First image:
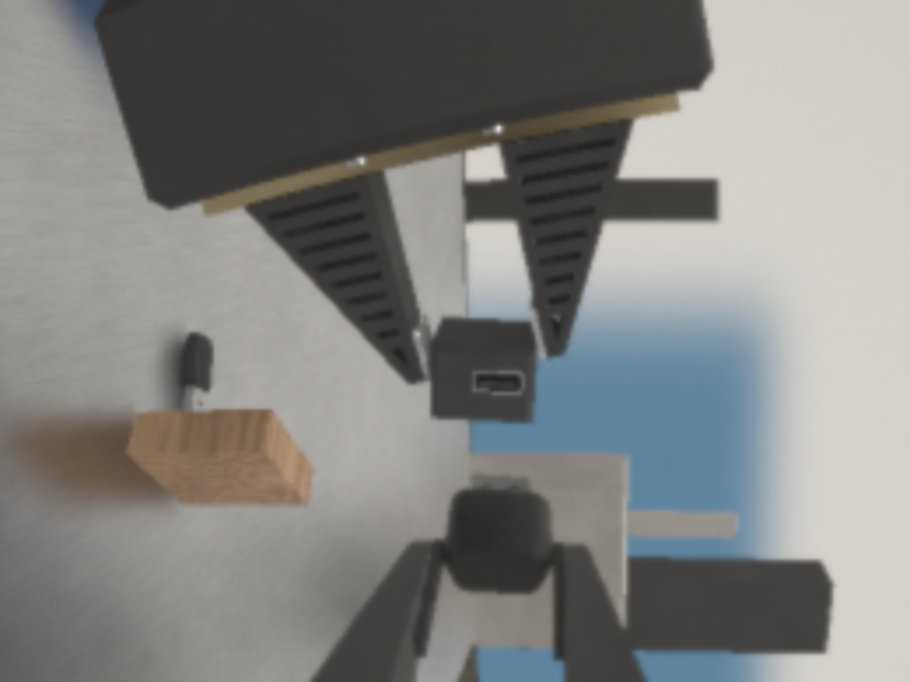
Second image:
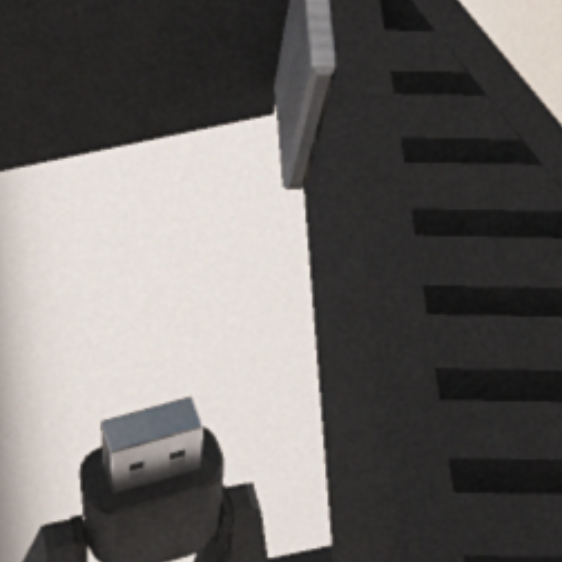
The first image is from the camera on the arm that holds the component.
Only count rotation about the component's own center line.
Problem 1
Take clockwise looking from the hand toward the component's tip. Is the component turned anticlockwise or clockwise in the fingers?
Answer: clockwise
